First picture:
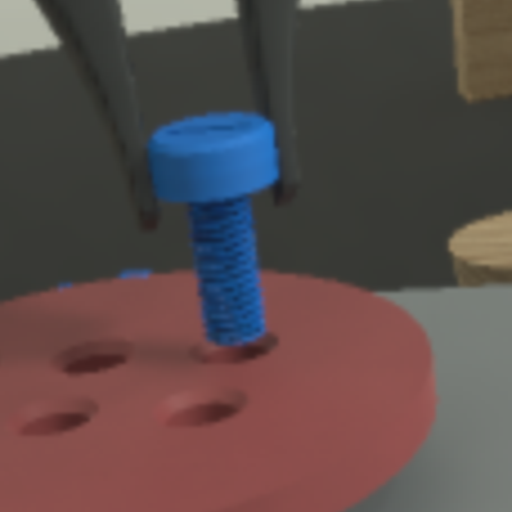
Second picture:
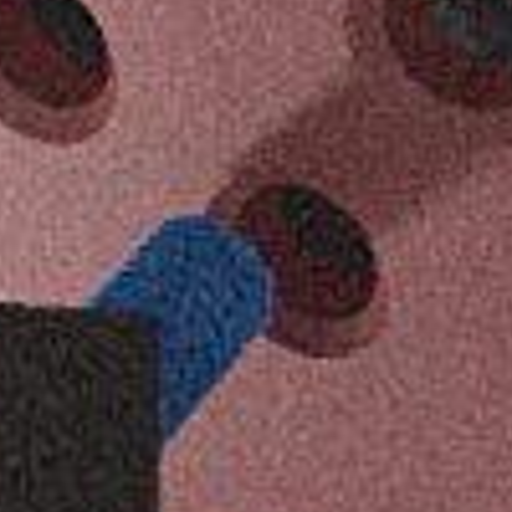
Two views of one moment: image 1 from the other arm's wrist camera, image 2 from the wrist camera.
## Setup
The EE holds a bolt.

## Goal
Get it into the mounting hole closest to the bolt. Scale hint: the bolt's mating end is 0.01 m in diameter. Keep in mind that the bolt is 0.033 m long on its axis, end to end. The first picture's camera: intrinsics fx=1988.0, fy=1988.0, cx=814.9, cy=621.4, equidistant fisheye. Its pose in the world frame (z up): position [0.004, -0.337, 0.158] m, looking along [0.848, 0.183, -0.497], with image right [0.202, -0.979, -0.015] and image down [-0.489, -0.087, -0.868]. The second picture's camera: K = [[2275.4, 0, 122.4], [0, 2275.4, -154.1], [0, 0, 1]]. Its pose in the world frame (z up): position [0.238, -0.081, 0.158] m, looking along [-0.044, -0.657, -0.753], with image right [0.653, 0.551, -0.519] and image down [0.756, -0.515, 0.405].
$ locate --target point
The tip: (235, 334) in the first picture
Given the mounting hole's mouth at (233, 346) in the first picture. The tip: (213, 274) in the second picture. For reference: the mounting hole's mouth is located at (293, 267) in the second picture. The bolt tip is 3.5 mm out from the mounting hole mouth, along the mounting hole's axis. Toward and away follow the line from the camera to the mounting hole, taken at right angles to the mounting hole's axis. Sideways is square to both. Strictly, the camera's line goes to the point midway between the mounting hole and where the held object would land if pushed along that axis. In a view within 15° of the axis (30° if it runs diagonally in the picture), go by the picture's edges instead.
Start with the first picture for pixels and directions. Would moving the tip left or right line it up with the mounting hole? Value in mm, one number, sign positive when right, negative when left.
-0.6
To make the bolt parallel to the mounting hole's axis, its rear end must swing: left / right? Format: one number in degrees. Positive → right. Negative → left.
0.0
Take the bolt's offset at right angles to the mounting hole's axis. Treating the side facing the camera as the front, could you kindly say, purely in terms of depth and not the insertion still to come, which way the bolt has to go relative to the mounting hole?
Toward the back
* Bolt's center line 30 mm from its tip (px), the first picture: (210, 147)
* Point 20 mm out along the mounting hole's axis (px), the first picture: (216, 225)
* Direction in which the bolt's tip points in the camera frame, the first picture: [0.02, 0.87, 0.50]
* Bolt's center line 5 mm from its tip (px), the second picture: (175, 315)
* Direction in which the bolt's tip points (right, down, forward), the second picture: [0.52, -0.40, 0.75]
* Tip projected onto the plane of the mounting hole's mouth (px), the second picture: (238, 245)
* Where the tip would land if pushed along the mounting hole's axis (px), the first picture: (238, 355)
